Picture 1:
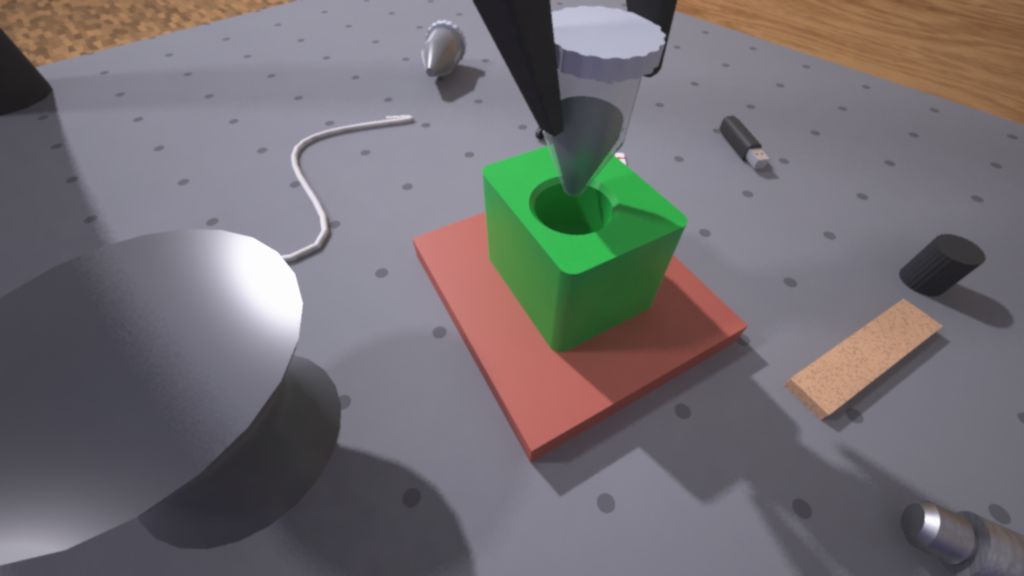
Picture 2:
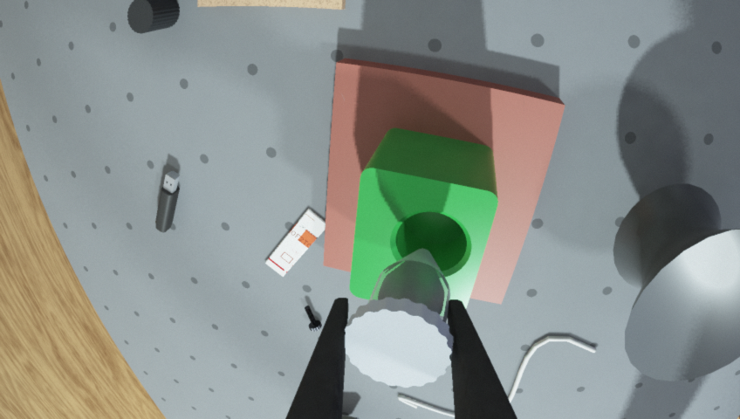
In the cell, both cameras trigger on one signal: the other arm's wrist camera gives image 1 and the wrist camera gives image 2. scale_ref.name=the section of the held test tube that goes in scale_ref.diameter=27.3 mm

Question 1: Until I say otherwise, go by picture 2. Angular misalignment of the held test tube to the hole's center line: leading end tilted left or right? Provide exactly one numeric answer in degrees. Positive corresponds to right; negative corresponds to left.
1
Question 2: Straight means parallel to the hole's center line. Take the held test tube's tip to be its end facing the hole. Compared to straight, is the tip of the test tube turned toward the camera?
No
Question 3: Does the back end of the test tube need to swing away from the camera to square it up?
Yes
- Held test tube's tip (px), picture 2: [422, 255]
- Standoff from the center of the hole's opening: 2.1 mm
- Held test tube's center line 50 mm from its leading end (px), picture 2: [399, 340]
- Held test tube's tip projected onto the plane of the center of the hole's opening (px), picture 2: [423, 252]
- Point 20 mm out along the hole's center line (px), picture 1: [580, 156]
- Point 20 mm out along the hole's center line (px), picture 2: [424, 275]
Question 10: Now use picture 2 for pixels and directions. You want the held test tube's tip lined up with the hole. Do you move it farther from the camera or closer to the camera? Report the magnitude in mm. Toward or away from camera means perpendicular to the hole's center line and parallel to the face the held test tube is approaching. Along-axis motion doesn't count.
Closer, 4.0 mm
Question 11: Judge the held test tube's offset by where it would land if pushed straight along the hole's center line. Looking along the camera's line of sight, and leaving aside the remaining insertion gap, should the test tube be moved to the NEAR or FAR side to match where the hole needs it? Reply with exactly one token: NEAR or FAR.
NEAR
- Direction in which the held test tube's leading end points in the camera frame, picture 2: [0.25, -0.44, 0.86]
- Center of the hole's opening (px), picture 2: [430, 246]
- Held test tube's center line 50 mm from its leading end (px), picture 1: [598, 49]
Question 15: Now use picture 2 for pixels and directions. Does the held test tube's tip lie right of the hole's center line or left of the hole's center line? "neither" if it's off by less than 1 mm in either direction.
Left
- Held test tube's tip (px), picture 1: [573, 191]
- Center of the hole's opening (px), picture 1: [573, 203]
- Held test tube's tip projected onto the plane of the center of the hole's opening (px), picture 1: [572, 195]
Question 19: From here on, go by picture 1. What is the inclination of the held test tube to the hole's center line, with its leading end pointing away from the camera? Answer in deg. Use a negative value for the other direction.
0
